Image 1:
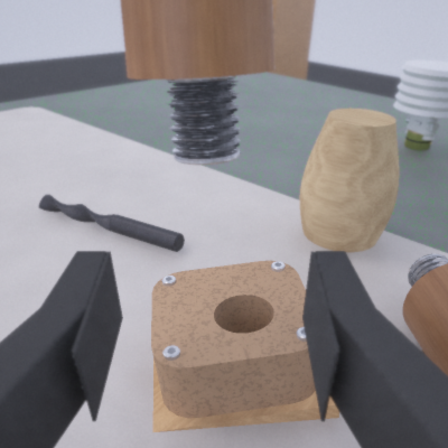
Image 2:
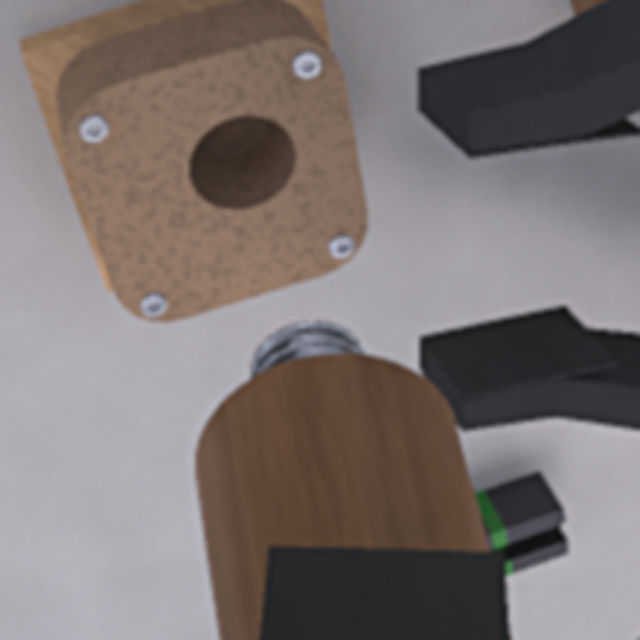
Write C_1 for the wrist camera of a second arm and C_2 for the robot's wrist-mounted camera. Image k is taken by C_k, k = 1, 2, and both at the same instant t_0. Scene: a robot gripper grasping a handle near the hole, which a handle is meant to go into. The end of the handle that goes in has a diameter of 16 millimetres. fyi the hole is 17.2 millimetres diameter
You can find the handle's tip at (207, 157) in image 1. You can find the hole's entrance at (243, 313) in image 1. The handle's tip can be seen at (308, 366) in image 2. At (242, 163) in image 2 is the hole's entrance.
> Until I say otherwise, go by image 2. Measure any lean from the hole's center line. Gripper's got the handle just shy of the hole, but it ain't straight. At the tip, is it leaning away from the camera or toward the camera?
Away
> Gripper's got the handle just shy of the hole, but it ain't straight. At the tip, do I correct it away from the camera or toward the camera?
Toward
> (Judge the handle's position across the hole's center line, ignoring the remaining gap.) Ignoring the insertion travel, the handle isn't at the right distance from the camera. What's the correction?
Bring it closer to the camera.
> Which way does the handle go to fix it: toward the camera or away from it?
Toward the camera, 5.5 mm.
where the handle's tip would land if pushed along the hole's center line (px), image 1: (222, 311)
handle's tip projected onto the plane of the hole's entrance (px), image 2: (237, 197)
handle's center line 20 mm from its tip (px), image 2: (329, 469)
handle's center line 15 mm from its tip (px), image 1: (202, 88)
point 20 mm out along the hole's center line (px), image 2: (271, 226)
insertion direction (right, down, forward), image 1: [0.07, 0.83, 0.55]
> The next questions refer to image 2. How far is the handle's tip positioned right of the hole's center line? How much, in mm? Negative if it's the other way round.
-2.9
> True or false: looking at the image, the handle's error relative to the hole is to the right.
False
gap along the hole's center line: 45.9 mm
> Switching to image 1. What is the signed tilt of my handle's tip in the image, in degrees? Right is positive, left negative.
-2°
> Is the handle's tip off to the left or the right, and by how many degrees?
The left, 2°
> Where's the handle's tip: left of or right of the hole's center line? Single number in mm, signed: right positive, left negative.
-6.0
